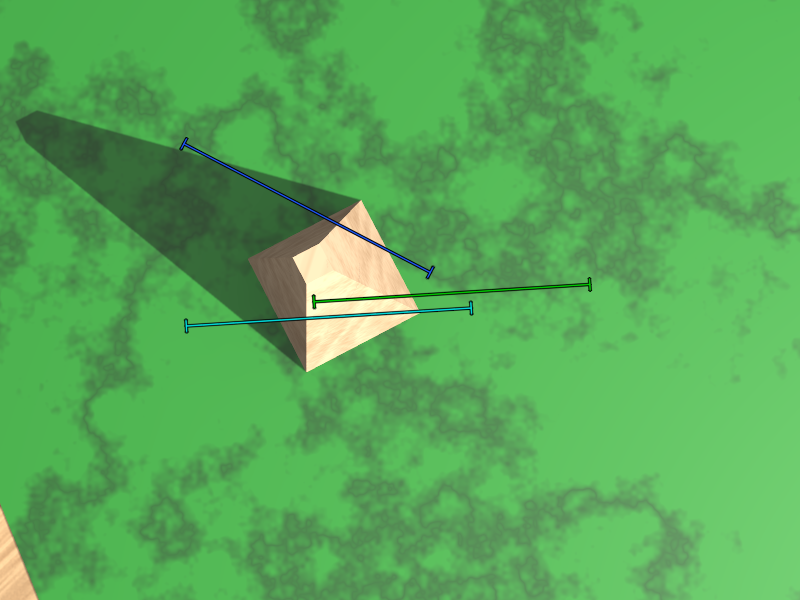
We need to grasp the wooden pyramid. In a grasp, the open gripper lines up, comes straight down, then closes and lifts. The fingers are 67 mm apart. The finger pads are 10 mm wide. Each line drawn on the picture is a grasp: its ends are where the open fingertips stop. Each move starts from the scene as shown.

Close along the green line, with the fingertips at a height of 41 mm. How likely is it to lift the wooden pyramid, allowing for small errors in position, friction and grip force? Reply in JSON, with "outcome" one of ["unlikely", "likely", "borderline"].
{"outcome": "unlikely"}

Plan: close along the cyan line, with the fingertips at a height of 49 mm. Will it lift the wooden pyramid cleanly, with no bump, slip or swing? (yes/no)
no
